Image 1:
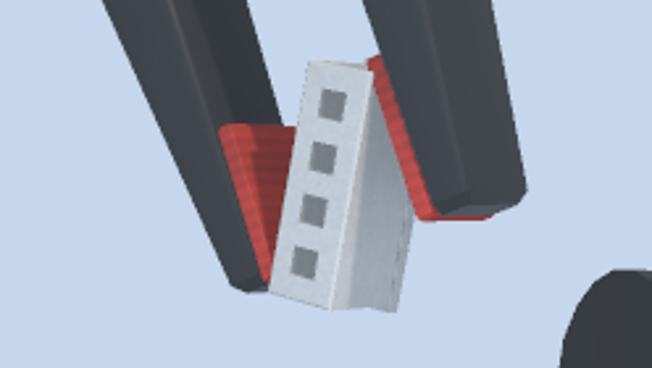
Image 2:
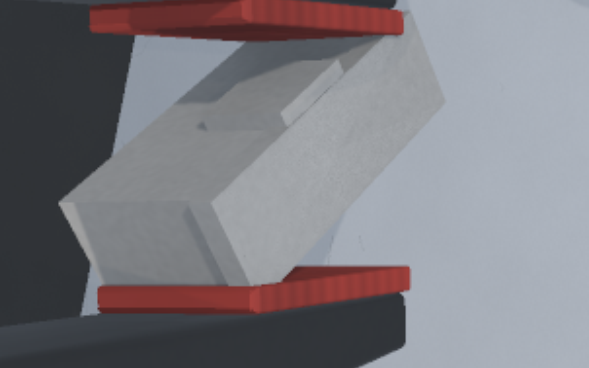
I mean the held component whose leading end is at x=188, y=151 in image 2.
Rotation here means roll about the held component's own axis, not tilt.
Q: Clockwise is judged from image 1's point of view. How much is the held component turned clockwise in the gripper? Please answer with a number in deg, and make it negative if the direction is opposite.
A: 31.9
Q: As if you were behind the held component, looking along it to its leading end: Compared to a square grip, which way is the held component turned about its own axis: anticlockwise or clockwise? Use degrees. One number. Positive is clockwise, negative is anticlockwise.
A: -31.9
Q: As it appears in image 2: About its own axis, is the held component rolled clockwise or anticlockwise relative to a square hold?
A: Anticlockwise
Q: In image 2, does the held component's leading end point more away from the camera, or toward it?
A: Away
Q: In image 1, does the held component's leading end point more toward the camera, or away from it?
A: Toward
